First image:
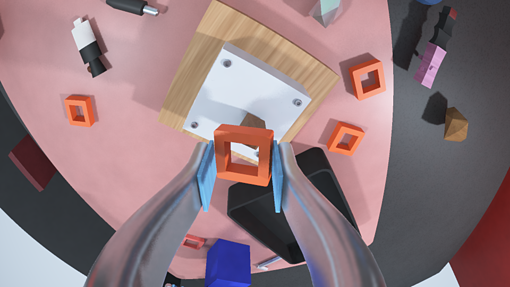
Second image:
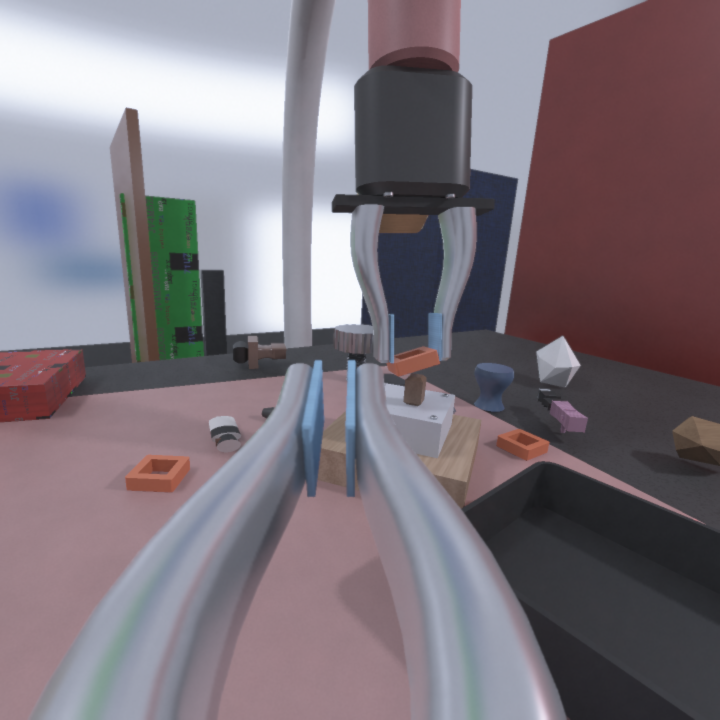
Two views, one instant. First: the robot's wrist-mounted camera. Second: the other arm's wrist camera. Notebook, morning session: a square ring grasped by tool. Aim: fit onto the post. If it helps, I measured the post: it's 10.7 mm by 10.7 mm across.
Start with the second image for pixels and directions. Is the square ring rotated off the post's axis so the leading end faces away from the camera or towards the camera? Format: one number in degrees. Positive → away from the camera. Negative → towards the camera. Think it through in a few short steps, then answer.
If it were straight, the square ring would be seen about 74° from end-on
It's seen about 78° from end-on
Its back end leans 78 - 74 = 4° away from the camera, so its leading end points towards the camera
Final answer: -4
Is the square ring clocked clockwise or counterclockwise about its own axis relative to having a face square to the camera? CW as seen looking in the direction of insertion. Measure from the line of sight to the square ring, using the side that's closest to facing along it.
counterclockwise
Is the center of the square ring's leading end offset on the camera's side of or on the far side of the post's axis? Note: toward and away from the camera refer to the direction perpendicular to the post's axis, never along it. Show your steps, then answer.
The second image: leading end at (413, 367), post at (416, 375)
The first image: leading end at (246, 151), post at (252, 140)
Let g be the gap along the axis, d the offset away from the second image's camera, and s the offset to the right in the second image
s ≈ -2.3 mm
In the second image it looks 4.6 mm out along the axis: 0.96 g + 0.29 d = 4.6
In the first image it looks 4.6 mm out along the axis: 0.58 g - 0.76 d + 0.3 s = 4.6
Solving: g = 5.6 mm, d = -2.7 mm
Final answer: camera's side
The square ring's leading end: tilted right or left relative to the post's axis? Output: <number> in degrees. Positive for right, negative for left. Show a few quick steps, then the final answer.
Leading end at (413, 367)
10 mm back along its center line: (409, 351)
If it were straight, that would be at (414, 350)
The difference has a component of 5.7 px left
At about 1.72 px/mm, that's 5.7 / 1.72 = 3.3 mm
Its back end leans asin(3.3 / 10) = 19° that way, so its leading end points right
Final answer: 19
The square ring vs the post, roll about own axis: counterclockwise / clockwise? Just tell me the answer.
counterclockwise
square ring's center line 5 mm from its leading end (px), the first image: (243, 156)
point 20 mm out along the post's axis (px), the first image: (254, 168)
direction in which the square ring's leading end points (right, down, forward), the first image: [0.26, -0.43, 0.86]
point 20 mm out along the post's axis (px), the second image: (419, 343)
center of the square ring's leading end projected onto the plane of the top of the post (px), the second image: (412, 376)
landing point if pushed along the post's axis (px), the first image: (246, 144)
